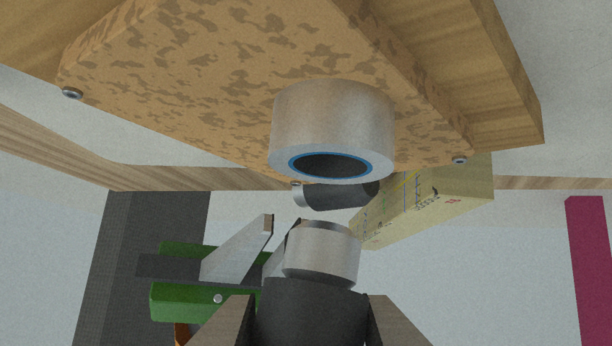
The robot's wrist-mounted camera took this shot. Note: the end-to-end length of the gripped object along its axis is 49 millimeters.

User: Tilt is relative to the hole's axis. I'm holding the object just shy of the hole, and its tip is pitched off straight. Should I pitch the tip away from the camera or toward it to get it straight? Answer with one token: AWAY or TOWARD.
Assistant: TOWARD
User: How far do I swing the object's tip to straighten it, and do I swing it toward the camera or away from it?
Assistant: 6°, toward the camera
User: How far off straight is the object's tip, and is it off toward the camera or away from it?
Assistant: 6°, away from the camera
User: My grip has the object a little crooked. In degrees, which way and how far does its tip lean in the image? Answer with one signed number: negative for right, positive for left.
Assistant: -6°
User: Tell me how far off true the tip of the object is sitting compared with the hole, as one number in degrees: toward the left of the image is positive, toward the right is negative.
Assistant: -6°
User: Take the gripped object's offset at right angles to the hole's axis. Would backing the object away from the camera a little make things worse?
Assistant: Yes
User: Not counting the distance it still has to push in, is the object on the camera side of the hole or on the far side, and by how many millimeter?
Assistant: On the far side, 3.0 mm.
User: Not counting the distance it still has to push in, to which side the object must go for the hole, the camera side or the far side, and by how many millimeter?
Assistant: To the camera side, 3.0 mm.
